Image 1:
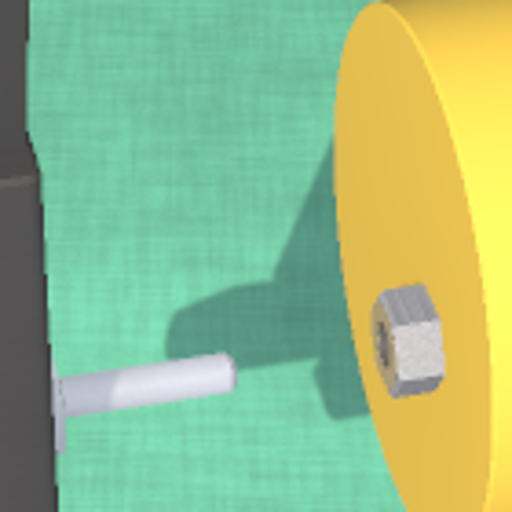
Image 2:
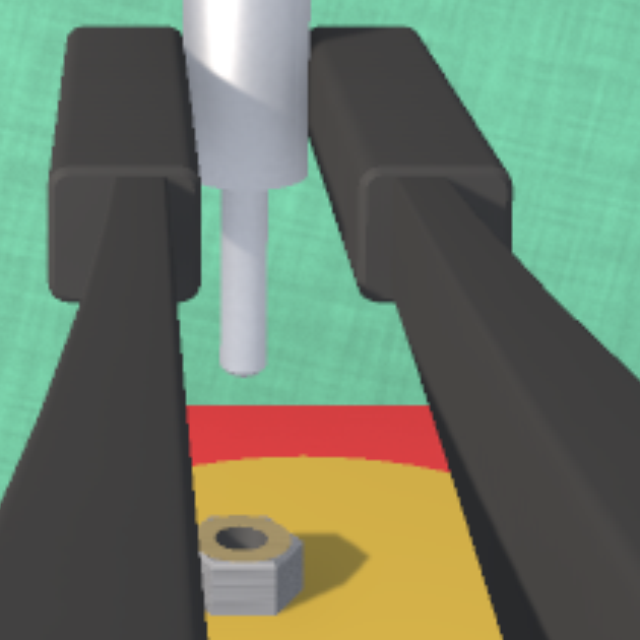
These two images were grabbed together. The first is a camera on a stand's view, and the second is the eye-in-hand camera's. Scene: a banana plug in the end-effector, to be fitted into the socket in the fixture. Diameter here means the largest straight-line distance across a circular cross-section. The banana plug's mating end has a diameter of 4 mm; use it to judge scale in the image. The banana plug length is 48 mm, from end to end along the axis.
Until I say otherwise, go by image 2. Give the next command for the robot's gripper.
It's lined up and straight, so slide it straight in.
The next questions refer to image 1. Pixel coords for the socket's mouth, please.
(384, 345)
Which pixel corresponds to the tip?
(233, 371)
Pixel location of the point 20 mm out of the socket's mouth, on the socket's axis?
(188, 376)
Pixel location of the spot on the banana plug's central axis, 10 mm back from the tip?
(134, 386)
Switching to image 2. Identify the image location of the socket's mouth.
(241, 538)
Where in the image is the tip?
(242, 370)
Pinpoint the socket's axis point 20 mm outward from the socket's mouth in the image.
(243, 322)
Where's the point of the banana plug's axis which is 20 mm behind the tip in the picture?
(245, 149)
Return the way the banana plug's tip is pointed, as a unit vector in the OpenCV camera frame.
[0.00, 0.99, 0.17]
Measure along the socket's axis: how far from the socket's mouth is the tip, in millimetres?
15.4 mm
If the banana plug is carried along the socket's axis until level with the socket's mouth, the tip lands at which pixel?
(241, 536)
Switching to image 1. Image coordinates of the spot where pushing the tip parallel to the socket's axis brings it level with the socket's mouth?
(383, 347)
